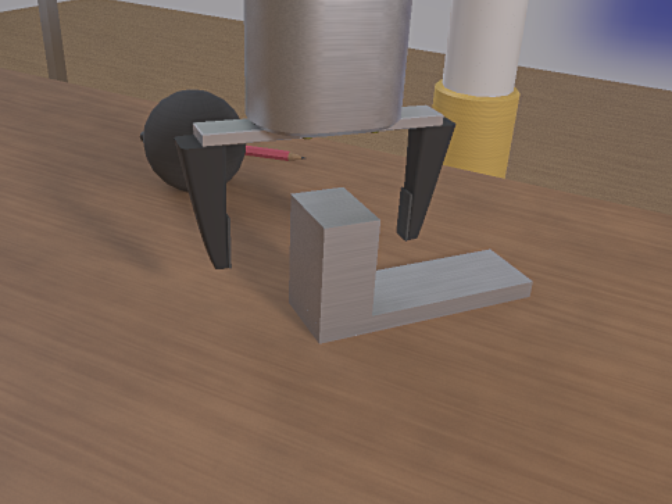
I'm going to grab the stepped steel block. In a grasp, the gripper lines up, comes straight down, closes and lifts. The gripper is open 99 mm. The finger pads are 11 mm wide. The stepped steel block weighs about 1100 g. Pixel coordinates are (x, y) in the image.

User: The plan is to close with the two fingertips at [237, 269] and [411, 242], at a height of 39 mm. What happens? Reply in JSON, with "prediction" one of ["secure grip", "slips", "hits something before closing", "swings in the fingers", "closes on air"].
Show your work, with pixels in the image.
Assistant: Way in: clear.
The fingers overlap it by 28 mm from their tips.
Width at the pads: 30 mm
Once gripped, the pads press on it head-on.
Weight: about 1100 g
Center of mass: [371, 273], 24 mm horizontally from the middle of where it's gripped
The pads can hold that.
Answer: {"prediction": "secure grip"}
